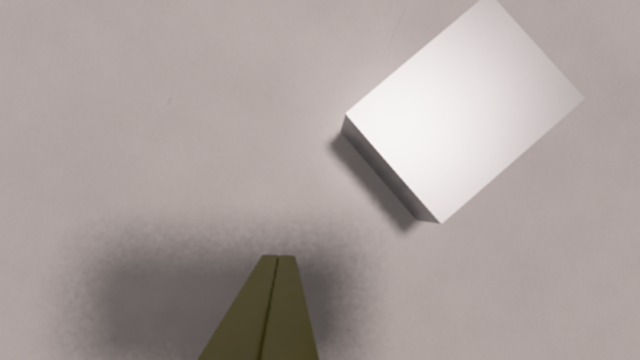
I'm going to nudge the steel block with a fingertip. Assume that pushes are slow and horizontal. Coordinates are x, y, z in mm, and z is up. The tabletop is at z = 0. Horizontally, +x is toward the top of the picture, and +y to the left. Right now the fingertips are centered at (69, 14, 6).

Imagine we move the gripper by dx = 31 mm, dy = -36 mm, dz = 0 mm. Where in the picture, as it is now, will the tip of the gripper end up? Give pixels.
(408, 148)

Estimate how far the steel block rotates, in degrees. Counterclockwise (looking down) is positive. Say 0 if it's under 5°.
0
